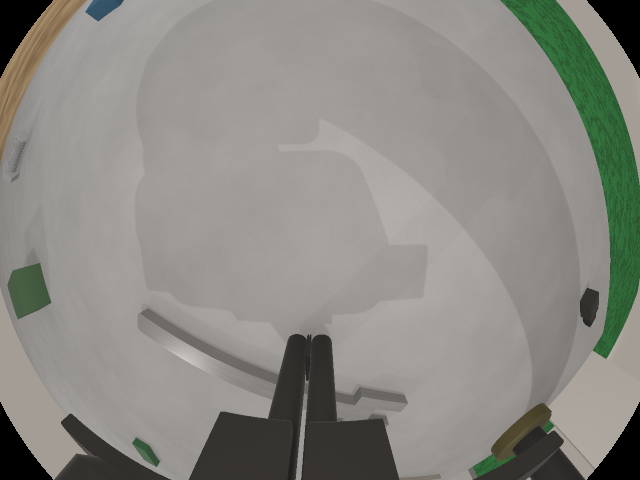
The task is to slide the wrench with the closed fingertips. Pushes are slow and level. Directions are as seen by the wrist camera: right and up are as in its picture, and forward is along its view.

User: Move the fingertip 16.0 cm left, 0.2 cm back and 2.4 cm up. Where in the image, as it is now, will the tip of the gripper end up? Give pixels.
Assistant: (86, 276)

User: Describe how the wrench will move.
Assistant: It slides along with almost no turn.

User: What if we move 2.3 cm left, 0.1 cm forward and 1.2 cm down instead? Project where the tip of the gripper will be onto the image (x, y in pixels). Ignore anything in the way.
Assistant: (263, 364)

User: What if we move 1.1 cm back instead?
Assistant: (308, 358)

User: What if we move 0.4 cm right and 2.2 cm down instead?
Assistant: (318, 383)

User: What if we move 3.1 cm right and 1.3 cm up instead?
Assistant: (378, 319)
